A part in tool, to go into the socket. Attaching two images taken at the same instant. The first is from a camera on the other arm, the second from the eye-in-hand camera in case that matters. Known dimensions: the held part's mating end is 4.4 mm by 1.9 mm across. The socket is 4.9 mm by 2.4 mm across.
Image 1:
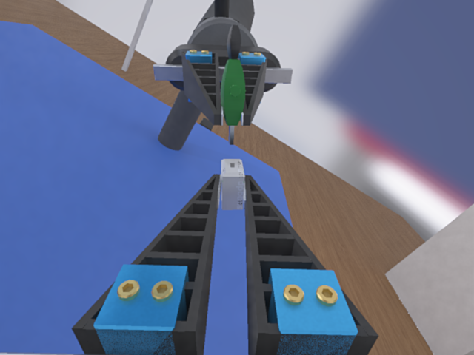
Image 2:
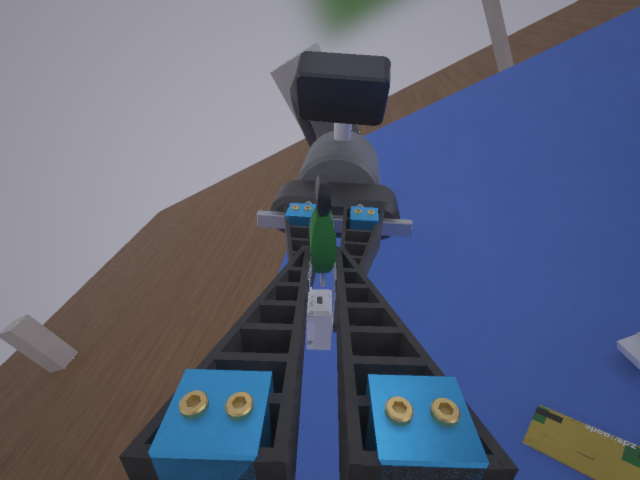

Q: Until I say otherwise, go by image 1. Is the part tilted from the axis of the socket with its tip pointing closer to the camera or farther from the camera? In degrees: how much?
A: 11.8° closer
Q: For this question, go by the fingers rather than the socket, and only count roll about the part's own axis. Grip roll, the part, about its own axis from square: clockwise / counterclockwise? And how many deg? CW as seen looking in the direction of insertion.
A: Hard to tell from this view: somewhere between 18.0° clockwise and 17.0° counterclockwise. A closer look or another angle would help.
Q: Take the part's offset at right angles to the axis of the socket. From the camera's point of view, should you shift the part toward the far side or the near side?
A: The near side
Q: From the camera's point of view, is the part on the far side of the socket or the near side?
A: The far side
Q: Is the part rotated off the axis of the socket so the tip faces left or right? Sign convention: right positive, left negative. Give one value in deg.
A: 0.3
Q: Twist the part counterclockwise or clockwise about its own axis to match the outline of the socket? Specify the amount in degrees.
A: Can't tell exactly from this view: somewhere between 11.0° clockwise and 24.0° counterclockwise. A closer look or another angle would help.
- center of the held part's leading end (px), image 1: (231, 143)
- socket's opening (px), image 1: (232, 165)
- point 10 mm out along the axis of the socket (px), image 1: (233, 147)
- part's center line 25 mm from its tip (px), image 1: (232, 90)
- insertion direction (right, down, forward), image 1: [-0.04, 0.85, 0.52]
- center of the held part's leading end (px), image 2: (322, 282)
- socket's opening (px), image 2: (319, 300)
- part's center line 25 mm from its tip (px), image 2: (322, 238)
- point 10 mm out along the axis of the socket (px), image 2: (320, 281)
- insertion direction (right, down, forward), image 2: [-0.01, 0.86, 0.51]
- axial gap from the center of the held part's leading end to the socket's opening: 11.0 mm
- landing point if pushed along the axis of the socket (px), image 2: (322, 302)
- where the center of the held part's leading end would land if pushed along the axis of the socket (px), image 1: (230, 163)
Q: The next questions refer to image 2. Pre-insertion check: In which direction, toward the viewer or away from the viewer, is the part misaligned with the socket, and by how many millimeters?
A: Toward the viewer, 1.8 mm
